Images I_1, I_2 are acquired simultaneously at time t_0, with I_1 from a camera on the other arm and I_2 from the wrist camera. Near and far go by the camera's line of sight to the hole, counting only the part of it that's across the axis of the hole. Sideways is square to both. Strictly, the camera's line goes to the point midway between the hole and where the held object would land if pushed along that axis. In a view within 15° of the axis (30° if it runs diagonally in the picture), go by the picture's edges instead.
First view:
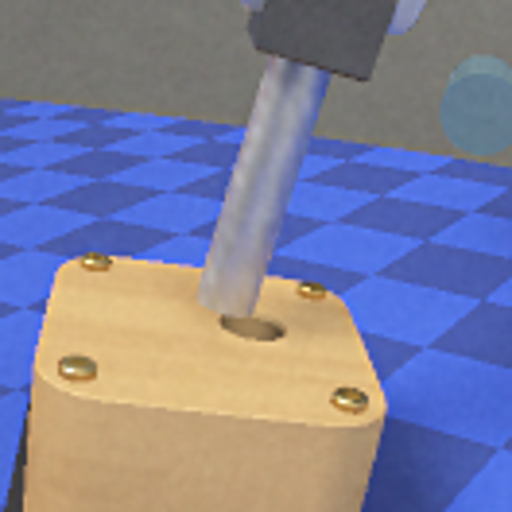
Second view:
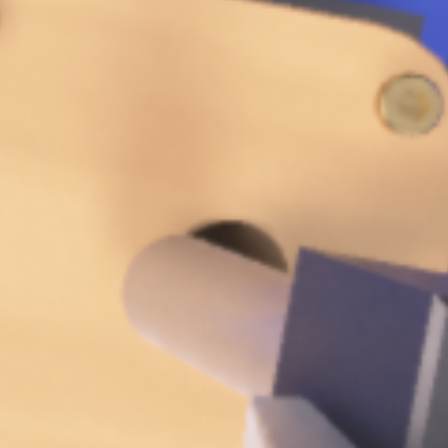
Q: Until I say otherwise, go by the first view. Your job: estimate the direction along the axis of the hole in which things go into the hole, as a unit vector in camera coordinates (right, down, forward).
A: [-0.19, 0.89, 0.41]
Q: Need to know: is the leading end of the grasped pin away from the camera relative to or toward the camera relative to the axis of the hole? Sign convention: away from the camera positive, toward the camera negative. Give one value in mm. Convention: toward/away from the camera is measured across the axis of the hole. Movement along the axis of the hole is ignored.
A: -2
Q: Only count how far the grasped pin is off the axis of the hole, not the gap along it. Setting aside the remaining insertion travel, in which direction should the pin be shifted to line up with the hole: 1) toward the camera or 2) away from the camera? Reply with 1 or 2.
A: 2
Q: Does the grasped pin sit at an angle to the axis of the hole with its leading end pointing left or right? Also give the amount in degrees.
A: left, 6.9°
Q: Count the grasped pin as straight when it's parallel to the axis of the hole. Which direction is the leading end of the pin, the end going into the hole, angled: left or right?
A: left
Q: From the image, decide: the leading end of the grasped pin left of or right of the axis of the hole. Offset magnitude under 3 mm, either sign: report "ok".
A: left
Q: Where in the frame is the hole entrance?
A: (253, 325)
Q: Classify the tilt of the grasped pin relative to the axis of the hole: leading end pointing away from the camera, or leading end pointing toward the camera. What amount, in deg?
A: toward, 0.4°
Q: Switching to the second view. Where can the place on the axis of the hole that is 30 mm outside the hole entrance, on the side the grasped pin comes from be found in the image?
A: (362, 343)
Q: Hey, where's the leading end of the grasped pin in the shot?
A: (177, 292)
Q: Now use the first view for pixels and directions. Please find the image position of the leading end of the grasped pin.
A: (224, 303)
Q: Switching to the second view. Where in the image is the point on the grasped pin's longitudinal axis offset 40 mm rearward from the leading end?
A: (436, 415)
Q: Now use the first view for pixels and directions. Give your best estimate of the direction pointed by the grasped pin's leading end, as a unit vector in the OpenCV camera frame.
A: [-0.31, 0.87, 0.39]
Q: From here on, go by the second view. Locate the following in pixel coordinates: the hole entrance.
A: (232, 279)
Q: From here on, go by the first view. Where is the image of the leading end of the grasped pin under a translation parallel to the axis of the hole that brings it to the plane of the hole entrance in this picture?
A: (220, 325)
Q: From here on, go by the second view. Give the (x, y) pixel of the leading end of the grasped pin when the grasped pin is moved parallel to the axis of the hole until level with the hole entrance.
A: (166, 286)
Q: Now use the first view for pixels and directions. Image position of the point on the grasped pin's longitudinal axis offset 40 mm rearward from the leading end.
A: (316, 18)
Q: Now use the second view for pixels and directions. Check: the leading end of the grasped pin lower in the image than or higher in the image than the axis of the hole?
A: lower
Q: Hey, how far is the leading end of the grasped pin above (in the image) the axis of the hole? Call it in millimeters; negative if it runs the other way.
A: -3
